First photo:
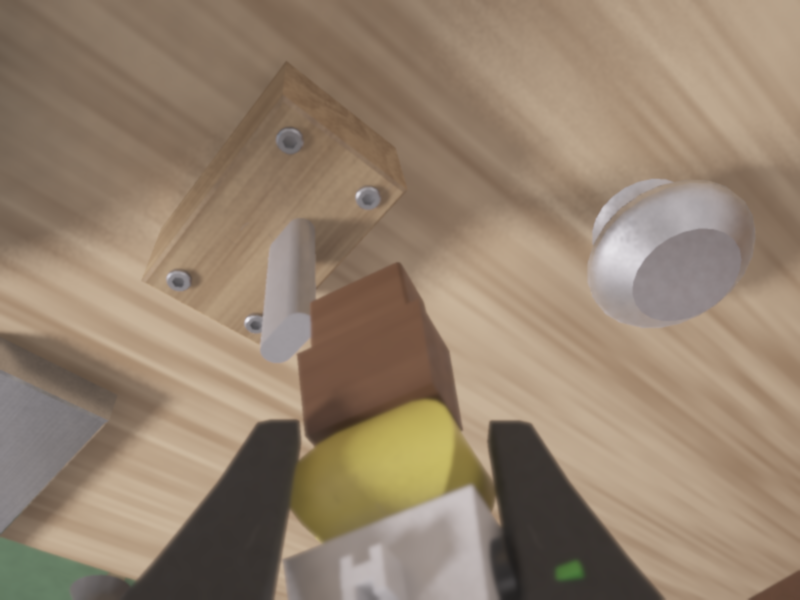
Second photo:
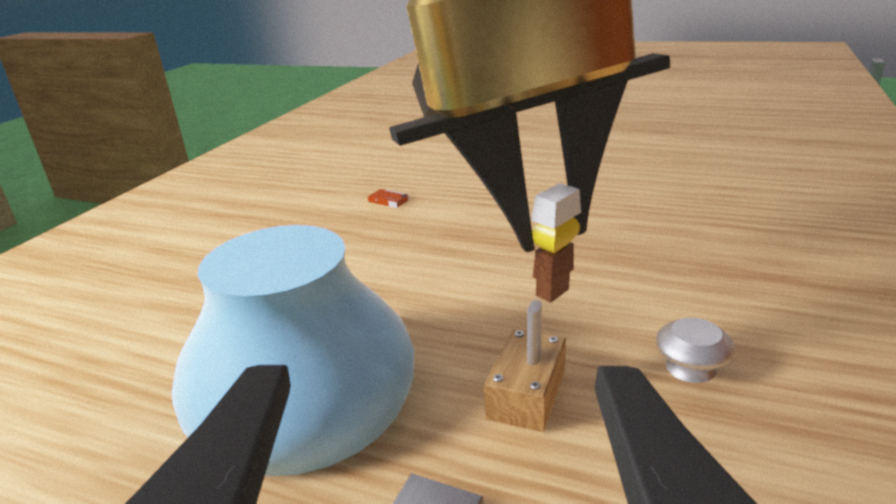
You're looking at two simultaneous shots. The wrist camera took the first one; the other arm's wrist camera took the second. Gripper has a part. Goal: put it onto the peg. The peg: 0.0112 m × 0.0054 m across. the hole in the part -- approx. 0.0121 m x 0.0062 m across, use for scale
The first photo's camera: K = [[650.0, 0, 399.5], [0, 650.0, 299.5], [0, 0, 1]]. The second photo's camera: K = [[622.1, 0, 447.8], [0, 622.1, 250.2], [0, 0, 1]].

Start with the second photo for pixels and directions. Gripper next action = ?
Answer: Turn the part 23° counterclockwise, as seen from its rear end. Move the part 8.3 mm left and 11.5 mm towards the camera. Then push it straight on.

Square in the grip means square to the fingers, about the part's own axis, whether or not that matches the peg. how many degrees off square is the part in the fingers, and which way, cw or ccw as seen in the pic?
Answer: 26° ccw

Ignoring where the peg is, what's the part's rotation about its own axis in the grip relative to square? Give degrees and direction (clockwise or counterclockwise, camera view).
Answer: 26° counterclockwise
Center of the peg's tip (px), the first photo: (288, 338)
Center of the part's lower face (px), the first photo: (367, 302)
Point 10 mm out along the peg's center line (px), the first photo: (286, 381)
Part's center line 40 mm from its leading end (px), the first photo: (399, 533)
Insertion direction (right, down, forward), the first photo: [-0.11, -0.57, 0.81]
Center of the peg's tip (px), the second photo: (534, 306)
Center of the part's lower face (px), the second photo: (552, 292)
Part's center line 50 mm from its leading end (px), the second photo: (557, 200)
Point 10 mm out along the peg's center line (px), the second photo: (534, 288)
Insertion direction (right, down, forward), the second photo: [0.06, 0.88, 0.47]
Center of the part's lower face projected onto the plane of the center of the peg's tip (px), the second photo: (552, 293)
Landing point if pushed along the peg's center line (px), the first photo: (367, 301)
